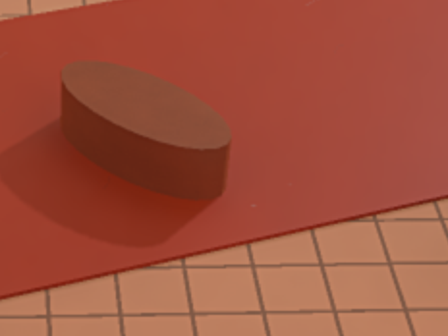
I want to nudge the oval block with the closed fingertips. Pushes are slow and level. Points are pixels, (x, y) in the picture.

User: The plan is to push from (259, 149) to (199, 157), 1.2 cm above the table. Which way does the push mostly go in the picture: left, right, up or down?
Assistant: left

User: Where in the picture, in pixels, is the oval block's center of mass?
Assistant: (142, 128)

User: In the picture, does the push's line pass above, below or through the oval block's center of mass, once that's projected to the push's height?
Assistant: Below it

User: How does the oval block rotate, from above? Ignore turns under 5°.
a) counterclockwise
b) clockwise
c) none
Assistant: b
